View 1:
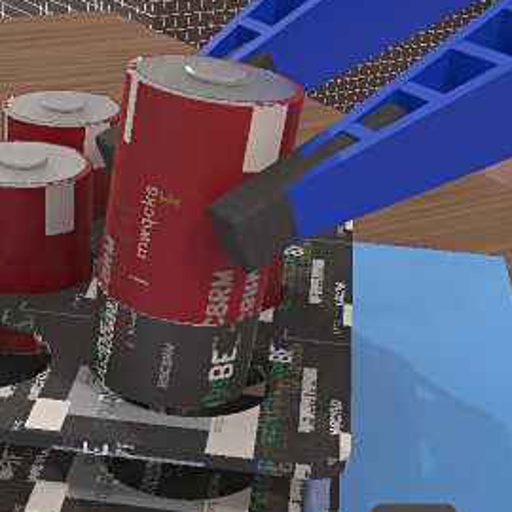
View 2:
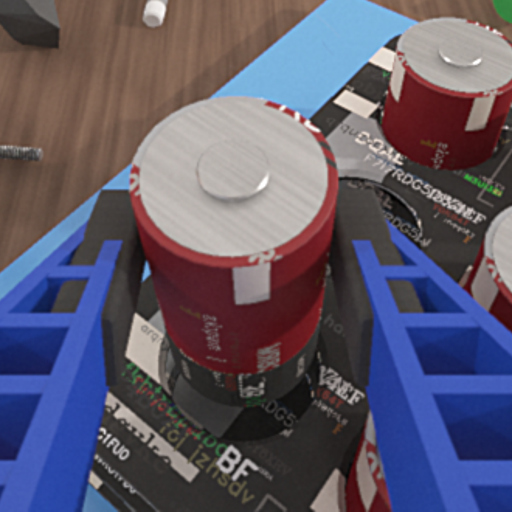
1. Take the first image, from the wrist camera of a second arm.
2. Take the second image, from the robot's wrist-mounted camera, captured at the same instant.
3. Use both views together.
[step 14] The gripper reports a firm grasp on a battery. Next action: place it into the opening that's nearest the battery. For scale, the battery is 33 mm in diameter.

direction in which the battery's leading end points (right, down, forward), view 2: [0.03, 0.64, 0.77]
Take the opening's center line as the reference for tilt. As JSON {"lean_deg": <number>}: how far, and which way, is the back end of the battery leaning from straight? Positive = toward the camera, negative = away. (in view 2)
{"lean_deg": 5}
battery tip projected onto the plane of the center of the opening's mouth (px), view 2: (243, 335)
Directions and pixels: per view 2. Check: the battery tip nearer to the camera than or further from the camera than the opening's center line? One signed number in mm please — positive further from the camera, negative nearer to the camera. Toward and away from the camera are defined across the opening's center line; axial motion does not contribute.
5.6
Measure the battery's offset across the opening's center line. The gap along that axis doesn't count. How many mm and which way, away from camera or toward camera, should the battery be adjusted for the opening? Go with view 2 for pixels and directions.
5.6 mm toward the camera.
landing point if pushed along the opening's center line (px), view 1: (166, 377)
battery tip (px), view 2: (243, 331)
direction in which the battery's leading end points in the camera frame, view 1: [-0.14, 0.88, 0.46]
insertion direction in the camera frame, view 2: [0.00, 0.71, 0.70]
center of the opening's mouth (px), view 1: (189, 372)
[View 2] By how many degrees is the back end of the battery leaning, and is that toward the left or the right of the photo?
2°, toward the left.
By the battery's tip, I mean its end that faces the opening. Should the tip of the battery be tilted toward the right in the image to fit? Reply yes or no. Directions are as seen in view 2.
no
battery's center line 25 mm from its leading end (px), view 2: (239, 279)
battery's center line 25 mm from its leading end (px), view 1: (185, 258)
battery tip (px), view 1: (166, 370)
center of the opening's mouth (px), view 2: (243, 358)
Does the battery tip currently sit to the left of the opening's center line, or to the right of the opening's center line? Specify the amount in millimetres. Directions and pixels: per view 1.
4.7 mm left
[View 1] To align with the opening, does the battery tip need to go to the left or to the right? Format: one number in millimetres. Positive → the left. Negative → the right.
-4.7
